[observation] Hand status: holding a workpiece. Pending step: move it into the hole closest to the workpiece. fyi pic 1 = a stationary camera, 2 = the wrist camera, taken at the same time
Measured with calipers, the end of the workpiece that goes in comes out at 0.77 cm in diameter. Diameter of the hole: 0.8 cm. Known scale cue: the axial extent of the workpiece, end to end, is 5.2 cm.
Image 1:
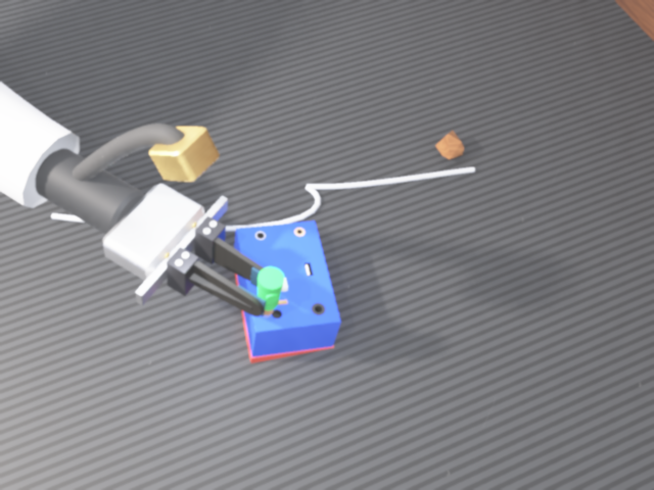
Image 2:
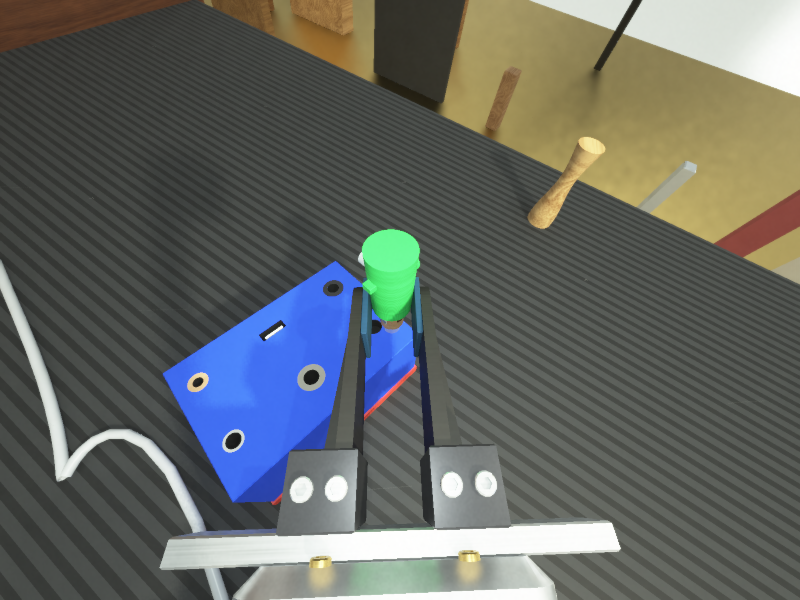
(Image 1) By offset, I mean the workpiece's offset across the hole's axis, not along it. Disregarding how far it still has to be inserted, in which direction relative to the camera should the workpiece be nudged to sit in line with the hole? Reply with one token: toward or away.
away

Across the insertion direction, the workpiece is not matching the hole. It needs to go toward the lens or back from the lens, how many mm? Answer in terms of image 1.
Back from the lens, 6 mm.

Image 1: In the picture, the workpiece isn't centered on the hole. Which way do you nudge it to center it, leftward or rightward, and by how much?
Rightward, 8 mm

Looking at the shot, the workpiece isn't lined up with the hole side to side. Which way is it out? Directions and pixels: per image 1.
Left

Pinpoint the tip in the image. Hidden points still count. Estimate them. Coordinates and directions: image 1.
[265, 313]

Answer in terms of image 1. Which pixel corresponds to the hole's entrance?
[276, 314]

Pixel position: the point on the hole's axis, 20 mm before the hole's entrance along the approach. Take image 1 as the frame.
[279, 301]

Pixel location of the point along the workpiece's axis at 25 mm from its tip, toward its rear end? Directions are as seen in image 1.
[268, 297]

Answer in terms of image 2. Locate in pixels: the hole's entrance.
[373, 326]

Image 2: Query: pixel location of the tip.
[391, 326]

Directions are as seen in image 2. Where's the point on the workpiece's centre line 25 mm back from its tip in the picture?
[391, 296]

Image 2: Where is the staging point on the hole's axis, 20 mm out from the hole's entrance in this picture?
[370, 304]

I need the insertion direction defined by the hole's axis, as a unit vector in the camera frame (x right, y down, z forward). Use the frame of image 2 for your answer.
[-0.01, 0.56, 0.83]

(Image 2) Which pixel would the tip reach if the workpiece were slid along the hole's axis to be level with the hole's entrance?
[392, 335]

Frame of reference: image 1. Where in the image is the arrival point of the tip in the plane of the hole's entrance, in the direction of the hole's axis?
[264, 319]
